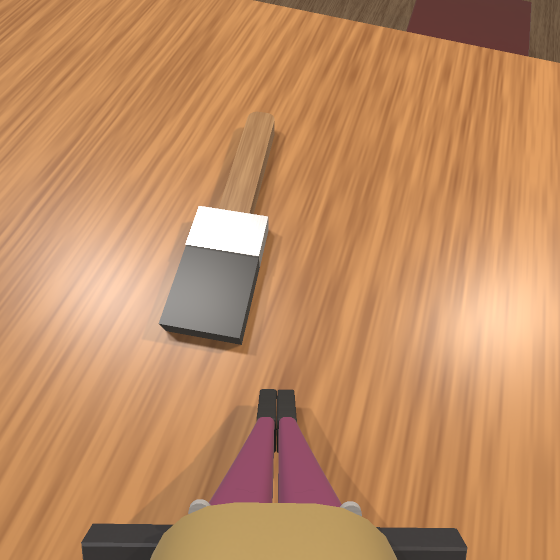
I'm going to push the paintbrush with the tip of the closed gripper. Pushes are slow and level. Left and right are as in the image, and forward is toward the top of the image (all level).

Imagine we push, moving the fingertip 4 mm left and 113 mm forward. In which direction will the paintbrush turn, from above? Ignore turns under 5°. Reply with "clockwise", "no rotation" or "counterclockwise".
no rotation

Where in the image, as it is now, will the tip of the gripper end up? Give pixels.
(271, 200)

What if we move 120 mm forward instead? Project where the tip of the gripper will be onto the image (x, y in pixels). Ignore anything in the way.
(277, 191)

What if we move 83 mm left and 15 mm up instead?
(73, 400)
